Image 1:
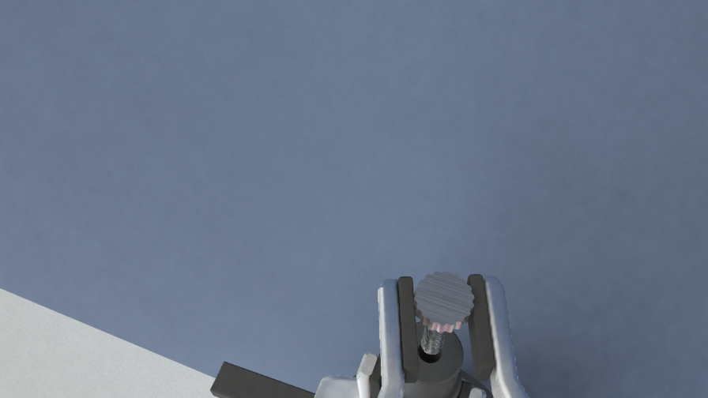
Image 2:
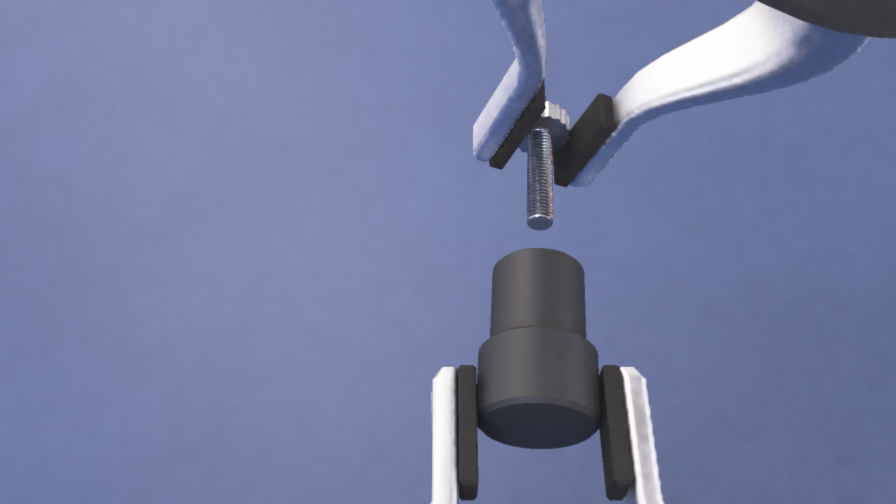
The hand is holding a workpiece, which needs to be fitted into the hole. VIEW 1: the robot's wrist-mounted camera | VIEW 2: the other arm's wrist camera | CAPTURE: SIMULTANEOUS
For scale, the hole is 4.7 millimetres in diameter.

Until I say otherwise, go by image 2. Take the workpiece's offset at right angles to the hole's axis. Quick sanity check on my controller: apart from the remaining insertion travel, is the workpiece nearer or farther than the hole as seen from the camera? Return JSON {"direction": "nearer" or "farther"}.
{"direction": "nearer"}

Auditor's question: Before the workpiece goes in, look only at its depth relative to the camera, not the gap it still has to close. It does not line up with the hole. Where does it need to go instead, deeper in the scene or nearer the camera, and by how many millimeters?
Deeper in the scene, 1.6 mm
